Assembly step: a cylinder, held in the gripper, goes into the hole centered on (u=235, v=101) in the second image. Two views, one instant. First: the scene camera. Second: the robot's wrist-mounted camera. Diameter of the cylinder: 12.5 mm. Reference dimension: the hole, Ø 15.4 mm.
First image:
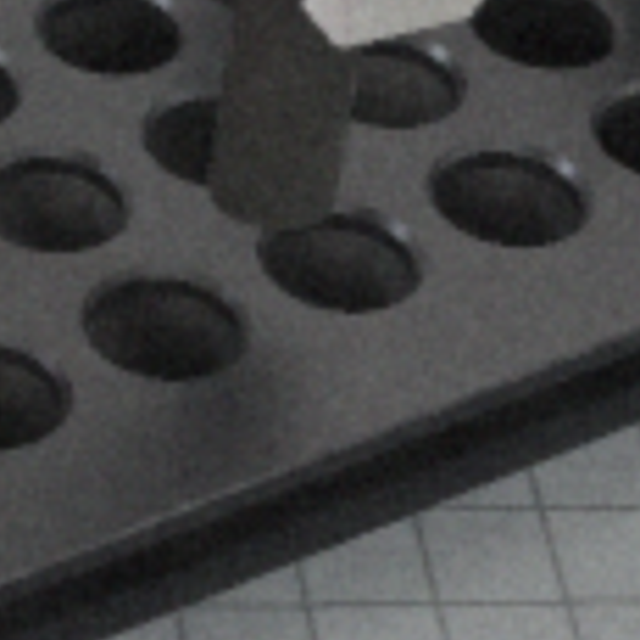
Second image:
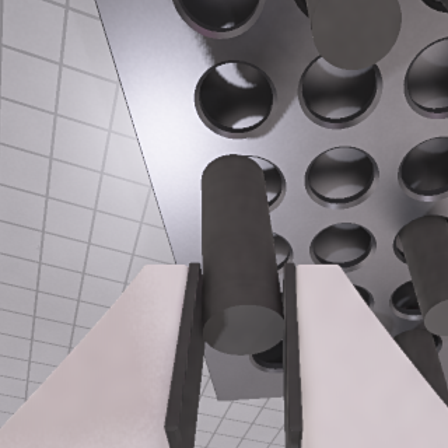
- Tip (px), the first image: (271, 193)
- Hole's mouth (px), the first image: (166, 321)
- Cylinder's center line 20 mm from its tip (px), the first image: (298, 20)
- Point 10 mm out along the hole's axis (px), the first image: (176, 247)
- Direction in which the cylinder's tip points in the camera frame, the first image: [0.00, 0.81, 0.59]
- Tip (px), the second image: (232, 180)
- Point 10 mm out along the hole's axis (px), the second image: (233, 125)
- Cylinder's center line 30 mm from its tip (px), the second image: (241, 295)
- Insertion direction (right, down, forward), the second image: [-0.01, -0.68, 0.73]
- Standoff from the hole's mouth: 14.2 mm
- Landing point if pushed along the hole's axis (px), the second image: (235, 144)
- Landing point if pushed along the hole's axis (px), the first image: (254, 300)

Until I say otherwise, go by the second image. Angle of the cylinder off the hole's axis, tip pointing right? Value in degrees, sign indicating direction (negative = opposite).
-5.5

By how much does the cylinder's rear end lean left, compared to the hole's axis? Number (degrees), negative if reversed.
-5.5

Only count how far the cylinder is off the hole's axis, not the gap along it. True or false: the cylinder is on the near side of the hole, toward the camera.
False

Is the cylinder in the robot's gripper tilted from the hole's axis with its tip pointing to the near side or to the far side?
Near side

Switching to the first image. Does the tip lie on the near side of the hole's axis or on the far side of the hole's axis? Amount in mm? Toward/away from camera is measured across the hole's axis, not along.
Far side, 5.1 mm

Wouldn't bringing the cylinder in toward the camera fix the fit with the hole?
Yes

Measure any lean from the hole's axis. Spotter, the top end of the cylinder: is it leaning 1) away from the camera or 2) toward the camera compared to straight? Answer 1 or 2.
1

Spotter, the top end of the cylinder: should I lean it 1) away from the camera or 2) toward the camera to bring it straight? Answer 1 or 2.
2

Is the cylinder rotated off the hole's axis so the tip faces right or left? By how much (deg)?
Left, 0.3°

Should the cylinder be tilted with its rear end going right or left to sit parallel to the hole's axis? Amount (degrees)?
Left, 0.3°
